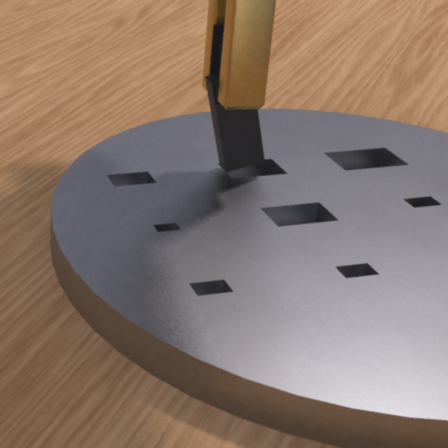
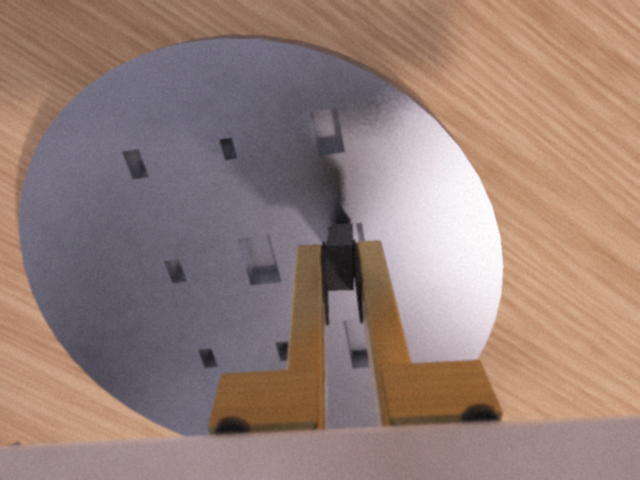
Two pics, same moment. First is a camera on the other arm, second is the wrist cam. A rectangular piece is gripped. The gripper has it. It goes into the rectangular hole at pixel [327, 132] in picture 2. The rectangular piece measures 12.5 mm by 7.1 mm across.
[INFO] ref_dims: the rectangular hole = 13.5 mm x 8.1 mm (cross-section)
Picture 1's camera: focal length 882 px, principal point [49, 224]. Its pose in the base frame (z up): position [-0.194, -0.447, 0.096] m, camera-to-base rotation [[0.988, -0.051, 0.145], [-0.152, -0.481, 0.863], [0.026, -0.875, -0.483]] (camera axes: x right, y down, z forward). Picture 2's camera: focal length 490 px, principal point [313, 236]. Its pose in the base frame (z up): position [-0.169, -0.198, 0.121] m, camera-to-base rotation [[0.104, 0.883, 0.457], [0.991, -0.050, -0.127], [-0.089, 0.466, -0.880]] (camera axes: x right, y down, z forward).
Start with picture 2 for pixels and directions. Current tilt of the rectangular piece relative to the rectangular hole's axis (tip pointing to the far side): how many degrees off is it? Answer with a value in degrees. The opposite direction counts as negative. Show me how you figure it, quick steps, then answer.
Tip at [342, 242]
20 mm back along its center line: [340, 258]
If it were straight, that would be at [340, 275]
The difference has a component of 15.7 px to the near side
At about 2.98 px/mm, that's 15.7 / 2.98 = 5.3 mm
Its tail end leans asin(5.3 / 20) = 15° that way, so its tip points to the far side
Answer: 15
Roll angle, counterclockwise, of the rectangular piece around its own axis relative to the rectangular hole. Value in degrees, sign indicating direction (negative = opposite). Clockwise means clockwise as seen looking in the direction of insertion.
-6
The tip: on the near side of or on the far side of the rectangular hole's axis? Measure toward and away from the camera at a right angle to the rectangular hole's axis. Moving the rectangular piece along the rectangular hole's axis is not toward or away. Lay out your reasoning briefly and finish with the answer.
Picture 2: tip at [342, 242], rectangular hole at [327, 132]
Picture 1: tip at [241, 162], rectangular hole at [131, 178]
Let g be the gap along the axis, d the offset away from picture 2's camera, and s the offset to the right in picture 2
s ≈ 9.0 mm
In picture 2 it looks 33.0 mm out along the axis: 0.28 g + 0.95 d - 0.1 s = 33.0
In picture 1 it looks 7.6 mm out along the axis: 0.9 g + 0.03 d + 0.43 s = 7.6
Solving: g = 3.0 mm, d = 34.8 mm
Answer: Far side
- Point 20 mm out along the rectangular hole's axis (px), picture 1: [136, 118]
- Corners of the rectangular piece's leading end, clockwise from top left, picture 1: [219, 163], [257, 152], [265, 161], [226, 172]
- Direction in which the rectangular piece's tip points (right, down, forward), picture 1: [0.24, 0.84, 0.48]
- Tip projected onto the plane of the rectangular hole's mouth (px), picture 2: [343, 238]
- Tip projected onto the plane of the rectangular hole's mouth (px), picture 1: [240, 171]
